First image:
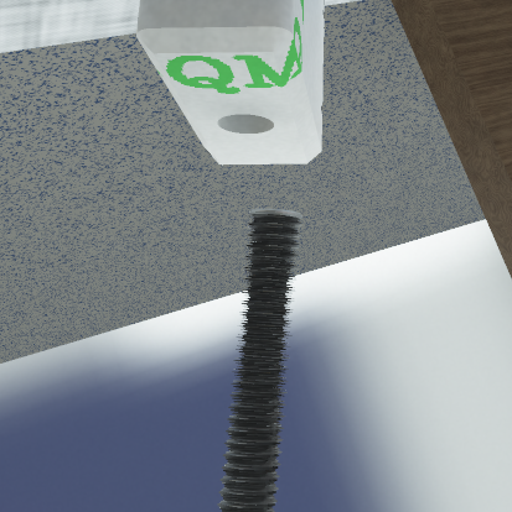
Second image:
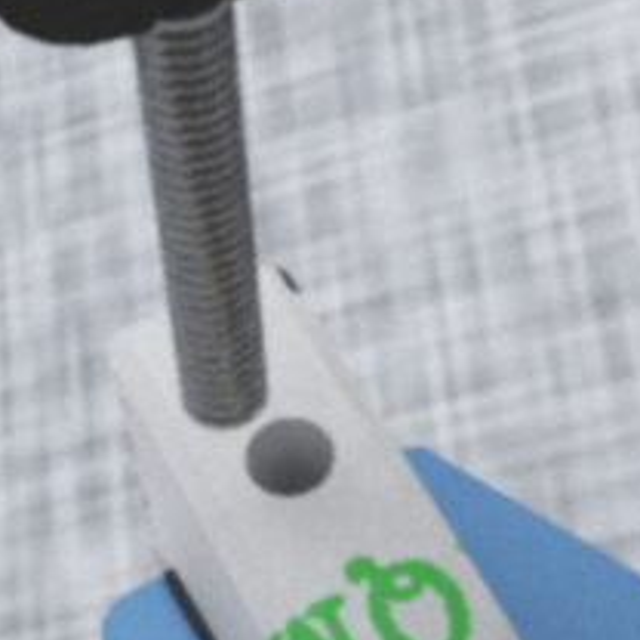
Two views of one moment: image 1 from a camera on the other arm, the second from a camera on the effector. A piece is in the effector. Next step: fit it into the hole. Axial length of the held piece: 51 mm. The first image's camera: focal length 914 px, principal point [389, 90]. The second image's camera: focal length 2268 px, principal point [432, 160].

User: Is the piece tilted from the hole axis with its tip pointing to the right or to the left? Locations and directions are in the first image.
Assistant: right
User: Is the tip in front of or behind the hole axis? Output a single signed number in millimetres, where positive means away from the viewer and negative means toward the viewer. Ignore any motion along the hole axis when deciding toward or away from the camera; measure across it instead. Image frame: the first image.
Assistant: 0
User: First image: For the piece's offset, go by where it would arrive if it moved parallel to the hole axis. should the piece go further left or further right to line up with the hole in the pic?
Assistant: further left
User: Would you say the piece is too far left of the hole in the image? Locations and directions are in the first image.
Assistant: No
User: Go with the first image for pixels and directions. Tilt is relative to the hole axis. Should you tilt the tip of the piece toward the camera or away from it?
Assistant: away
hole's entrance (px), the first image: [245, 124]
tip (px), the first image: [276, 212]
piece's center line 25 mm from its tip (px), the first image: [252, 457]
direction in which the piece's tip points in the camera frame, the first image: [0.07, -0.96, 0.26]
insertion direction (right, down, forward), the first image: [-0.01, -0.92, 0.38]
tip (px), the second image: [225, 397]
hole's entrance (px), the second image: [289, 456]
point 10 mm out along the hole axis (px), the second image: [279, 381]
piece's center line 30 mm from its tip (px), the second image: [186, 56]
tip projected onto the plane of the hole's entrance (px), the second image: [237, 473]
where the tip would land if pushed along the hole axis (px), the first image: [279, 125]
